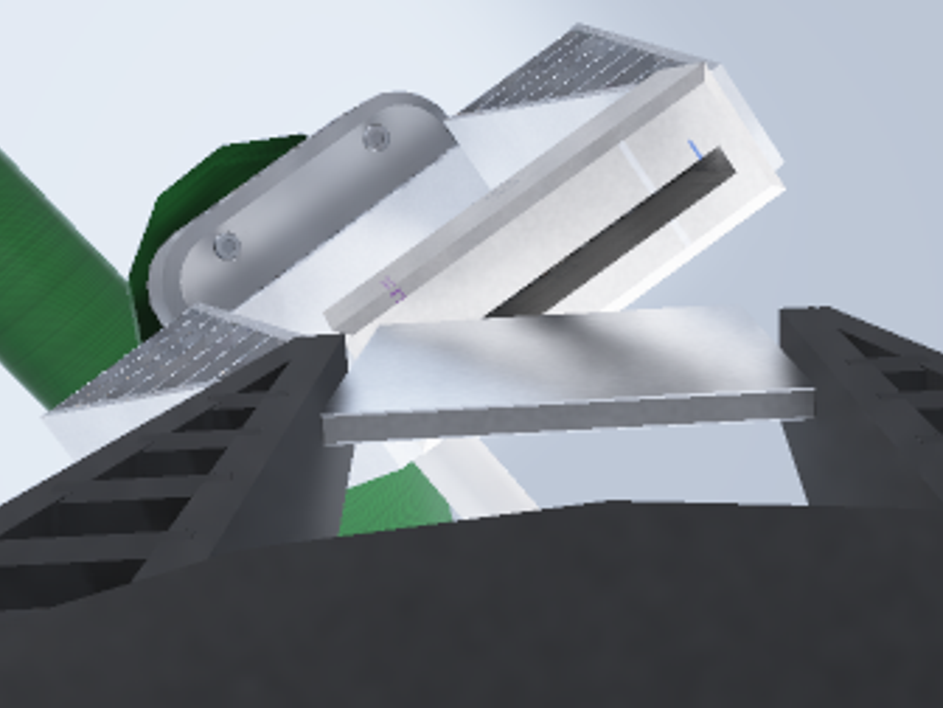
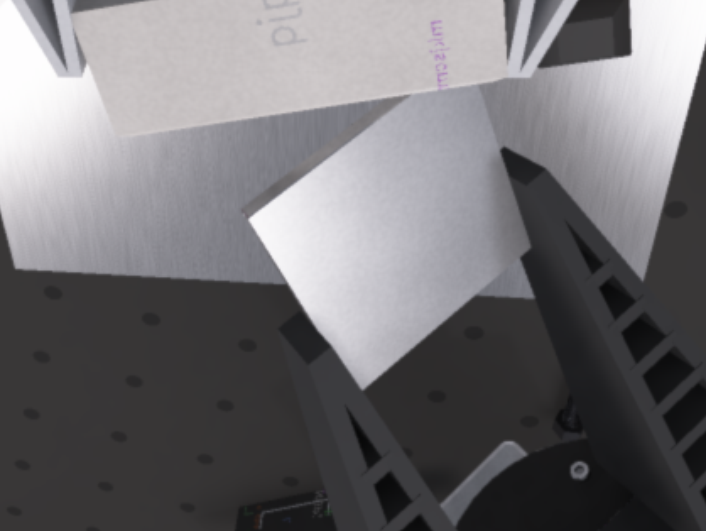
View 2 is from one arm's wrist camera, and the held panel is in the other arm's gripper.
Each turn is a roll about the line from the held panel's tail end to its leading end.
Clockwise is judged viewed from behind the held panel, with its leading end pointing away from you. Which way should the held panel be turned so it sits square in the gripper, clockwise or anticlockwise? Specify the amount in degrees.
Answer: 0 degrees
